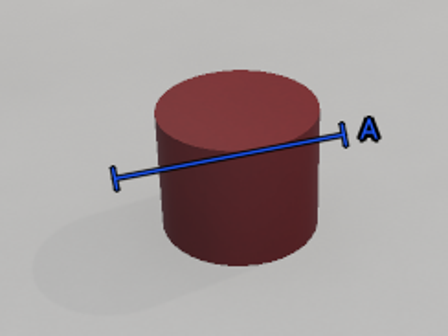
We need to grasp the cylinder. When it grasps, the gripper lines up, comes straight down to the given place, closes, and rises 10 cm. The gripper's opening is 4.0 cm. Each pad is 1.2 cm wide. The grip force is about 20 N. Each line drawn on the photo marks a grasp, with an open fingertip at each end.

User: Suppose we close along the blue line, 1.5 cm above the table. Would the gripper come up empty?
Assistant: No
